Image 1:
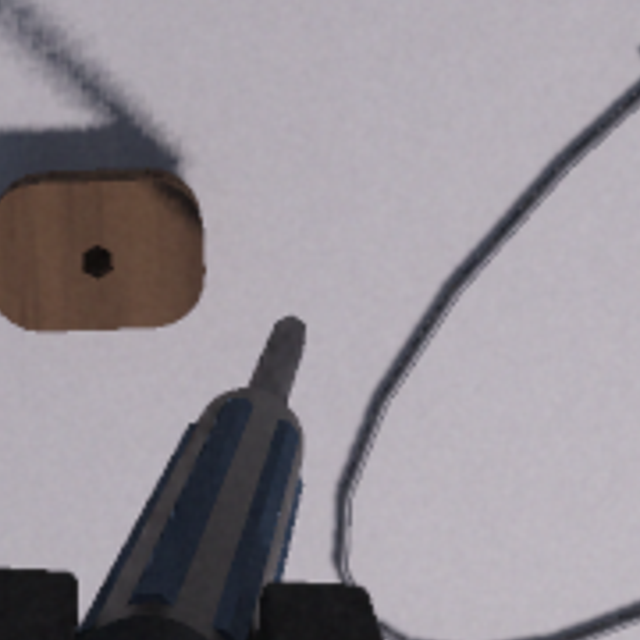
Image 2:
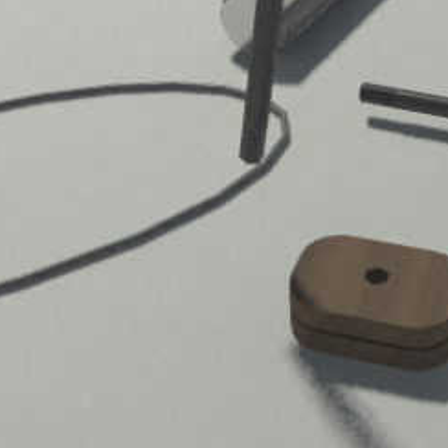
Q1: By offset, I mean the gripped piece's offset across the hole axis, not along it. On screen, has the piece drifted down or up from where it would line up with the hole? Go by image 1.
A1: Down

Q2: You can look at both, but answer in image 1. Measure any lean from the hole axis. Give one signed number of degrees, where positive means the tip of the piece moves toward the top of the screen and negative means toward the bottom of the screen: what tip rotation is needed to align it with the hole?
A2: 3.6

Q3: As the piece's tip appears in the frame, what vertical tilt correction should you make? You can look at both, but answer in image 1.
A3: Tip tilted up

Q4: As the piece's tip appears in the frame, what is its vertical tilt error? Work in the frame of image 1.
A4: Tip tilted down

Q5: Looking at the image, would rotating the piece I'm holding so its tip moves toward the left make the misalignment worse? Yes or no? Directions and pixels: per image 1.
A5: No

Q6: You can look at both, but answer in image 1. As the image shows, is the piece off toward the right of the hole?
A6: Yes
